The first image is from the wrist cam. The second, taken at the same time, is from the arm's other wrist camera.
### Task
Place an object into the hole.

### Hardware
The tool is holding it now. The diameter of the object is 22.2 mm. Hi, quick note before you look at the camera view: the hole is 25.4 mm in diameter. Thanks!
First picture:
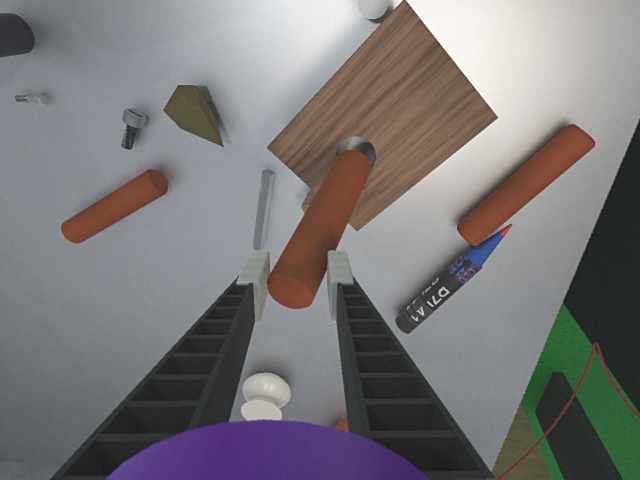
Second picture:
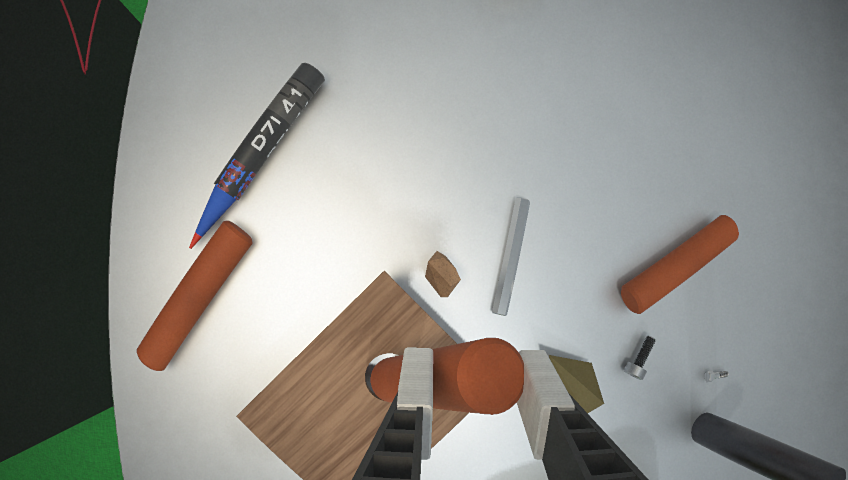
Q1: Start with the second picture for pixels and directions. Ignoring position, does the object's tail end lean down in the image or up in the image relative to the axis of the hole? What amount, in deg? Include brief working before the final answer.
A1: Leading end at x=391, y=379
50 mm back along its center line: x=428, y=378
If it were straight, that would be at x=394, y=410
The difference has a component of 28.6 px up in the image
At about 2.5 px/mm, that's 28.6 / 2.5 = 11.4 mm
Its tail end leans asin(11.4 / 50) = 13° that way, so its leading end points down in the image
So: Up, 13 deg
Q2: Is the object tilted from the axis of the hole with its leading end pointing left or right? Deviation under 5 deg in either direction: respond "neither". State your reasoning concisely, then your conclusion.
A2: Leading end at x=391, y=379
50 mm back along its center line: x=428, y=378
If it were straight, that would be at x=394, y=410
The difference has a component of 34.3 px right
At about 2.63 px/mm, that's 34.3 / 2.63 = 13.0 mm
Its tail end leans asin(13.0 / 50) = 15° that way, so its leading end points left
So: Left
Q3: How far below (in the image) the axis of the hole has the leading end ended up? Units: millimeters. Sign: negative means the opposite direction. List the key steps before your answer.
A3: Leading end at x=391, y=379, hole at x=389, y=377
Gap along the axis ≈ 10.0 mm
Pushed straight in, it lands at x=391, y=375
Its miss has a component of 2.6 px up in the image
Scale that way ≈ 1.91 px/mm
Offset = 2.6 / 1.91 = 1.4 mm
So: -1.4
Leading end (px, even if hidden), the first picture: x=354, y=164
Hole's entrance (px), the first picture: x=355, y=156
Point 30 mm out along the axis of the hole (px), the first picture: x=355, y=174
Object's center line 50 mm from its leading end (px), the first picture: x=327, y=216
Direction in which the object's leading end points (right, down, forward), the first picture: [0.34, -0.67, 0.66]
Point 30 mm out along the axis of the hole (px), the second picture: x=391, y=393
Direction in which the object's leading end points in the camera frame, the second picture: [-0.34, 0.29, 0.89]
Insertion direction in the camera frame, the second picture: [-0.09, 0.06, 0.99]
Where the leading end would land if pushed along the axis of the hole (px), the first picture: x=354, y=158
